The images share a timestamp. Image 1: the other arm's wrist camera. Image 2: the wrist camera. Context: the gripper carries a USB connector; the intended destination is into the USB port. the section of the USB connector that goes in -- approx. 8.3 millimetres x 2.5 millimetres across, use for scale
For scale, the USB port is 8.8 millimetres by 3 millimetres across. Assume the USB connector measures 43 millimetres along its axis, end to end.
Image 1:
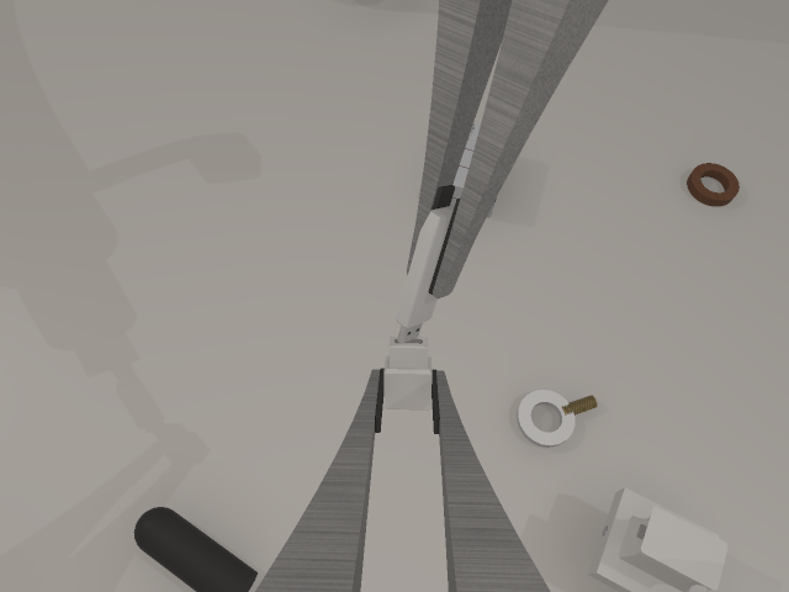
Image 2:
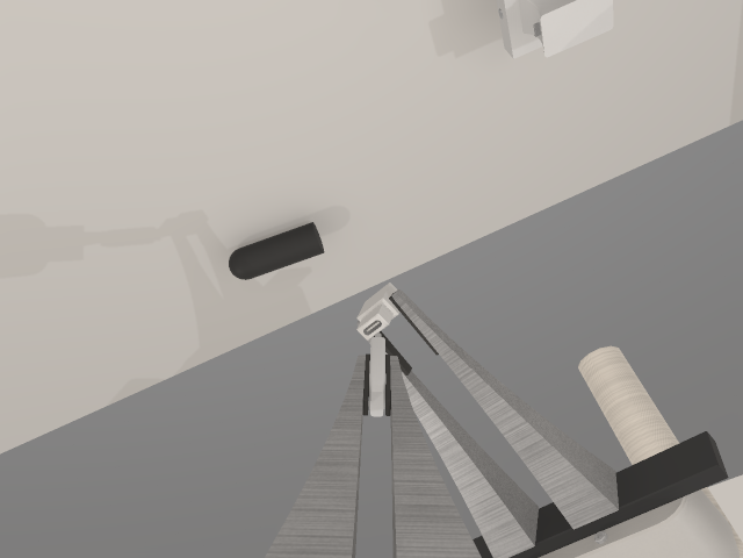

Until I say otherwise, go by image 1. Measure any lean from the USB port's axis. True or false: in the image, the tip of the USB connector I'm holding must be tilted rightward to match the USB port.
True

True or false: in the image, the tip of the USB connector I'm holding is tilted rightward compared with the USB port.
False

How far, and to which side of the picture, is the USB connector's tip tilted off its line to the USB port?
13° to the left

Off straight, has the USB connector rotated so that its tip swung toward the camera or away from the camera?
Away from the camera

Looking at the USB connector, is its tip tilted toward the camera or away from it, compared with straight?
away

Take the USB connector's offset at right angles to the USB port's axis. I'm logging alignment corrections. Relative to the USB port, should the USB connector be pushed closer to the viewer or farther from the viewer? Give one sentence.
It should be pushed farther from the viewer.

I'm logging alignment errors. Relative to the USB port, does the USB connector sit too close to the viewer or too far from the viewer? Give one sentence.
It sits too close to the viewer.

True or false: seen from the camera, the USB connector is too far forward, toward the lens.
True

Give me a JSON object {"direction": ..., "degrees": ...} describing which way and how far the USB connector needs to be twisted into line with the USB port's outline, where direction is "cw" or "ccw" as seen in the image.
{"direction": "cw", "degrees": 45}
